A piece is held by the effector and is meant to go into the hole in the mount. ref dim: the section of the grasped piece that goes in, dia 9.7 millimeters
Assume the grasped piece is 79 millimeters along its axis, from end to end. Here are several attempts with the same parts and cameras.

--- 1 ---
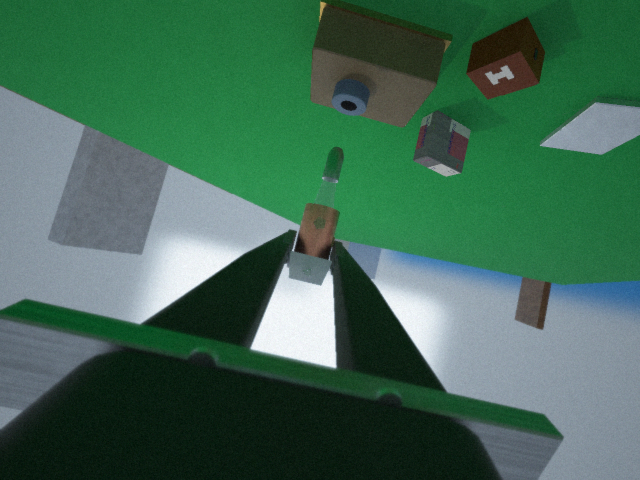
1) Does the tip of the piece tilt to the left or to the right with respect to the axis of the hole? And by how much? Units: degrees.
0°
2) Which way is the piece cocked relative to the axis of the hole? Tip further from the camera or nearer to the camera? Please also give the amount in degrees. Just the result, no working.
0°

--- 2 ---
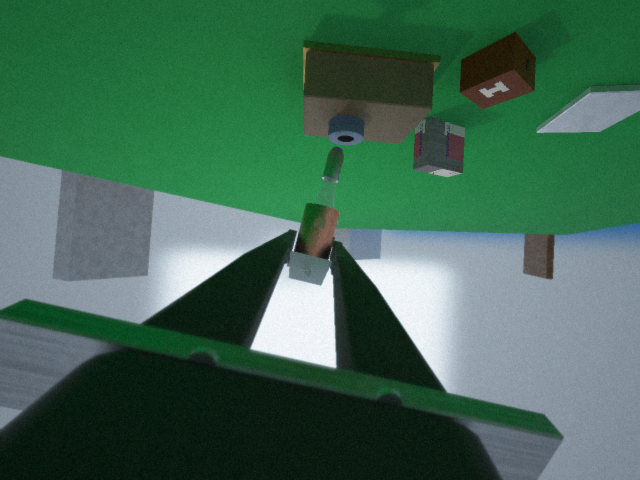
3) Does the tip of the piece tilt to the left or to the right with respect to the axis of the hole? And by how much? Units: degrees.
Right, 10°
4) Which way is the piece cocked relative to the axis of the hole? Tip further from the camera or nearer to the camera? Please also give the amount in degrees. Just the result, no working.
Further, 3°

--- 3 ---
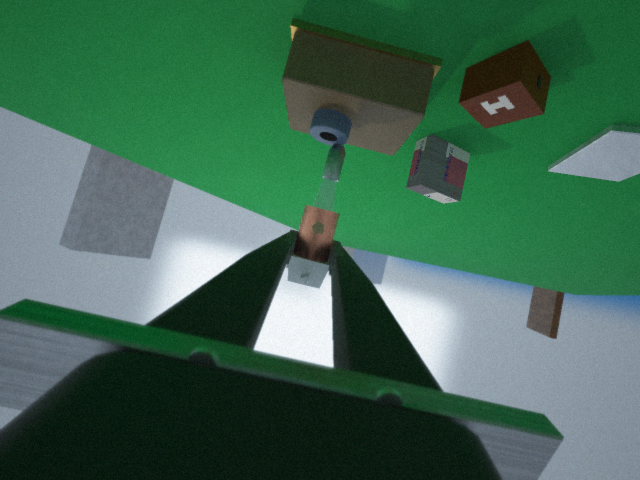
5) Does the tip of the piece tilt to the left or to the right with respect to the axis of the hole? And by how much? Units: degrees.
0°
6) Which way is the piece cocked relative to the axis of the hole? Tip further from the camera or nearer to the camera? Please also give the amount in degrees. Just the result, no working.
Nearer, 9°

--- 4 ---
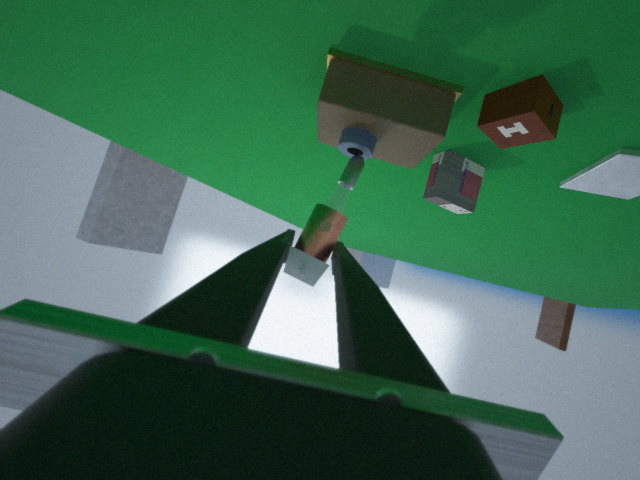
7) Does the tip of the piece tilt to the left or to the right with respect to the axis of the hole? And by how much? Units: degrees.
Right, 11°
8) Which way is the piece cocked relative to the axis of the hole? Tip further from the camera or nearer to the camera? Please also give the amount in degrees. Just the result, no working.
Further, 1°

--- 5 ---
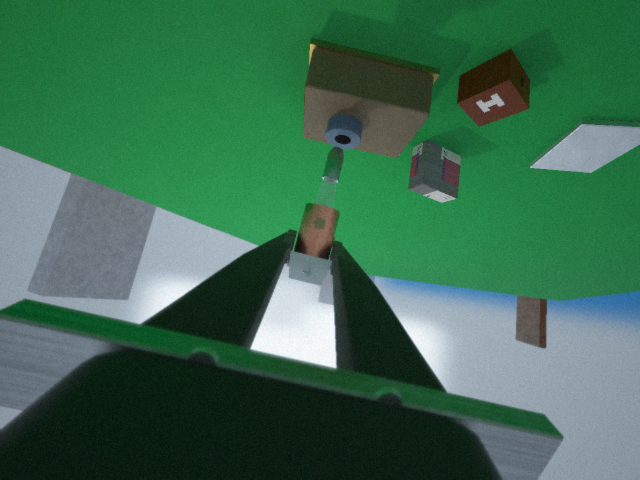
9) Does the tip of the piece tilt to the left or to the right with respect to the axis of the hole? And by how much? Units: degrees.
Right, 4°
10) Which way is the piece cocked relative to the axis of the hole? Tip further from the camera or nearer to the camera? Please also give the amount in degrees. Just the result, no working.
Nearer, 7°

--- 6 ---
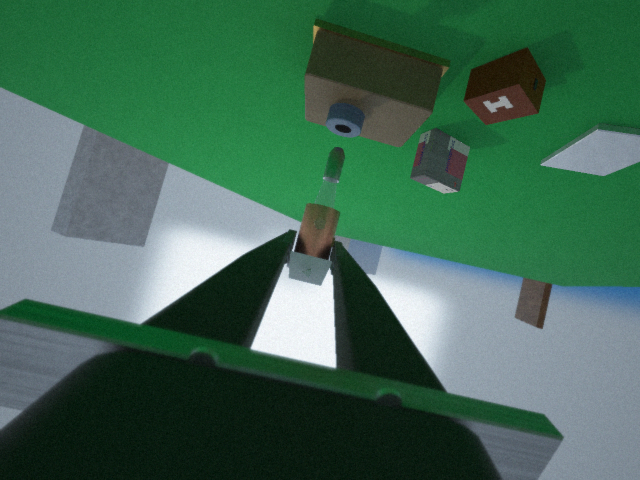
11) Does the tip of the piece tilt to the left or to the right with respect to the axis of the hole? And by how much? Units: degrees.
0°
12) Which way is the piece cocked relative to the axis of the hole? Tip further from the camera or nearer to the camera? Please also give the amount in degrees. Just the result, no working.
Further, 1°

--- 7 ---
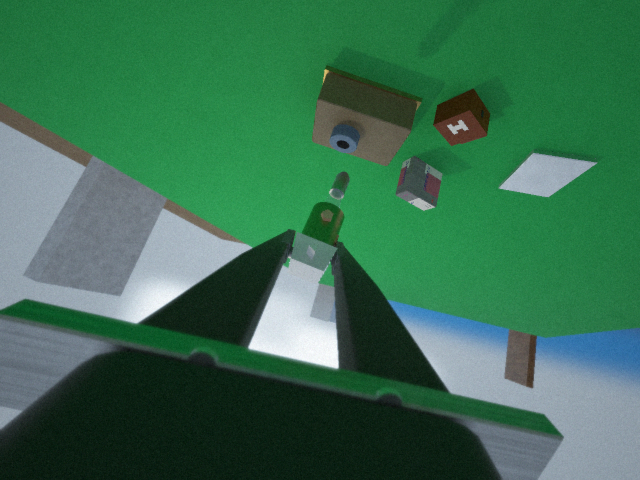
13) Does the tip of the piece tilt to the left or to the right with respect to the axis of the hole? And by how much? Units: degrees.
Right, 5°
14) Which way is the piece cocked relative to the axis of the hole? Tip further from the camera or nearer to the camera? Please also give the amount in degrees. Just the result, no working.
Further, 17°

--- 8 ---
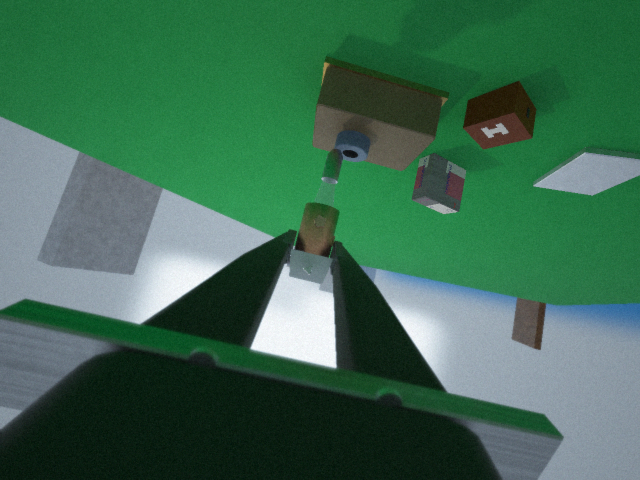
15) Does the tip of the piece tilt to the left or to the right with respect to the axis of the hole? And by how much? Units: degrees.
0°
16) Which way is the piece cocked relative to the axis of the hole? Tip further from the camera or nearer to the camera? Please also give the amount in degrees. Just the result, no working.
0°
